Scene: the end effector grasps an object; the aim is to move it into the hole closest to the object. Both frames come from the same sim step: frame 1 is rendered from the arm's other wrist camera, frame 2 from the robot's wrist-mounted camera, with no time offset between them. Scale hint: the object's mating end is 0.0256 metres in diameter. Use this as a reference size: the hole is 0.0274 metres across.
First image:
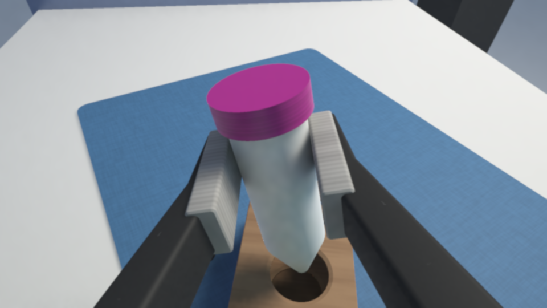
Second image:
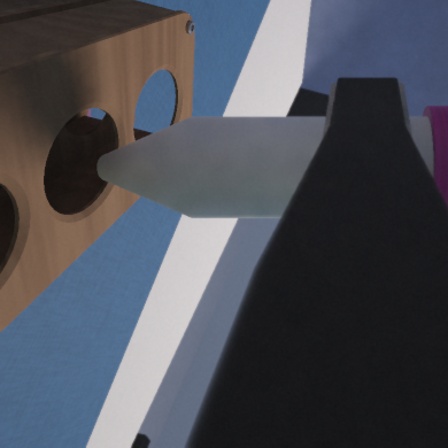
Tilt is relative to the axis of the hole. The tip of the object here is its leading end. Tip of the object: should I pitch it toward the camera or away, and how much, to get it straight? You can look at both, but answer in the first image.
Away, 3.4°
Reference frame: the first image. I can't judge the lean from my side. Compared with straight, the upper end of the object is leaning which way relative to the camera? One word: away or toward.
away
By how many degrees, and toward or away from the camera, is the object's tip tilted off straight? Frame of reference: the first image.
3.4 degrees, toward the camera.
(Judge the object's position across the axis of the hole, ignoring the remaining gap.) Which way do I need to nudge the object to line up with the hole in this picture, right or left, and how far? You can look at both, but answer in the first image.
Left, 0.7 mm
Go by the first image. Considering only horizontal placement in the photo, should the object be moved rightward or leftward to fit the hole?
It should be moved leftward.
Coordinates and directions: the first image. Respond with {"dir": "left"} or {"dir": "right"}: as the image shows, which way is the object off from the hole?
{"dir": "right"}
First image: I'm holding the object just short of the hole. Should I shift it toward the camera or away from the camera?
I should shift it toward the camera.
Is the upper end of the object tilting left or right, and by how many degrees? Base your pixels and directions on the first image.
Left, 14.3 degrees
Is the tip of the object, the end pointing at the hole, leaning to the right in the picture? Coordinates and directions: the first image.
Yes
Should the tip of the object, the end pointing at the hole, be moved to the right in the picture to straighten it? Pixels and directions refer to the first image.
No
